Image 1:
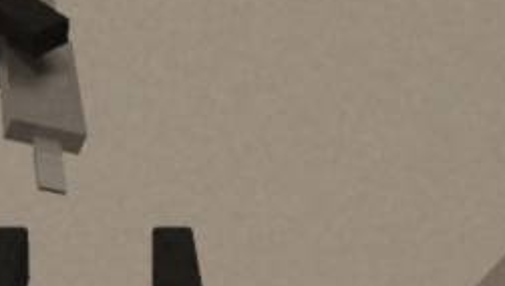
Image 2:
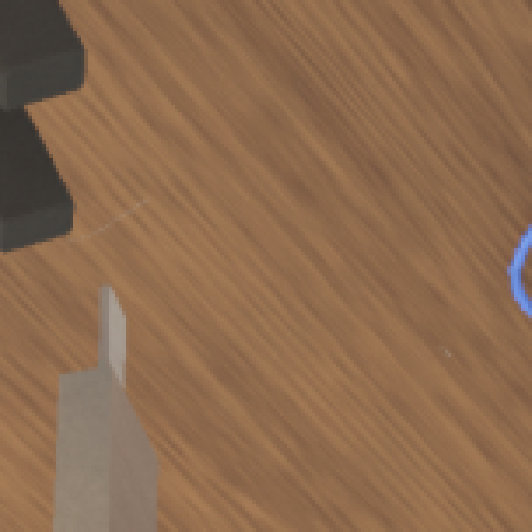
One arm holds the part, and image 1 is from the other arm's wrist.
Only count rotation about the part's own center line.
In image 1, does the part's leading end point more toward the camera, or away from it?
toward
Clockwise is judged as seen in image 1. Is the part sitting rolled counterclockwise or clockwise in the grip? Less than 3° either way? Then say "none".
clockwise
